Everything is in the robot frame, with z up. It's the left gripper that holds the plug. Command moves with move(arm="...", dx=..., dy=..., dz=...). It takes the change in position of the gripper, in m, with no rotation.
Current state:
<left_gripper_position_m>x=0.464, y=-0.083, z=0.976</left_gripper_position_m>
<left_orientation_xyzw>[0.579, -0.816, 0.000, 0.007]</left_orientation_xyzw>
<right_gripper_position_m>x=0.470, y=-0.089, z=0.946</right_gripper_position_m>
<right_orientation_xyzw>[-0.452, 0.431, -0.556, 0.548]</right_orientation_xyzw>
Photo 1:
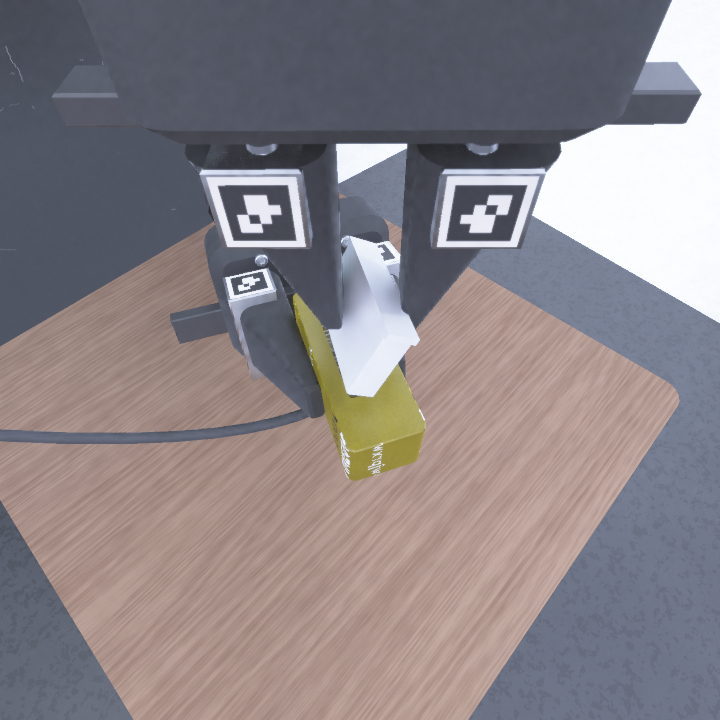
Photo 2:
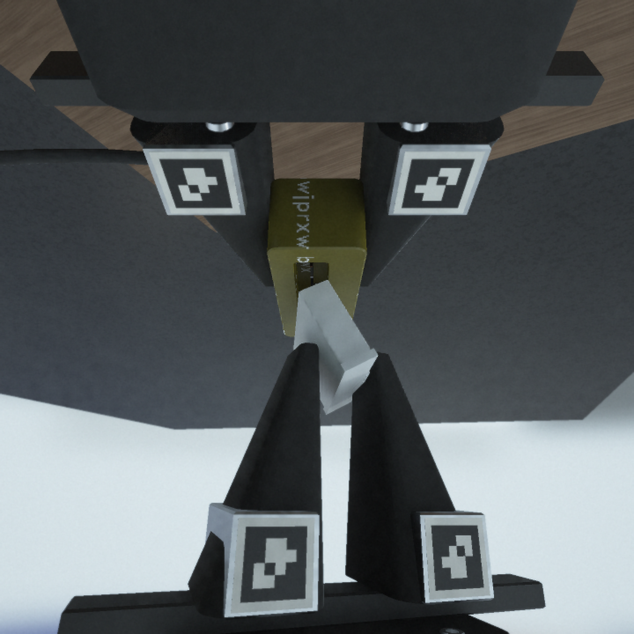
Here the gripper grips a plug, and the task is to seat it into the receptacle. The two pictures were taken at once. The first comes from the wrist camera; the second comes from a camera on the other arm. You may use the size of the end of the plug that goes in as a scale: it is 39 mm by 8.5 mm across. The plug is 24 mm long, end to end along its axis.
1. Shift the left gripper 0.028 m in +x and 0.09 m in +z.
move(arm="left", dx=0.028, dy=0.000, dz=0.090)

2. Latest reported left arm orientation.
[0.579, -0.816, 0.000, 0.007]
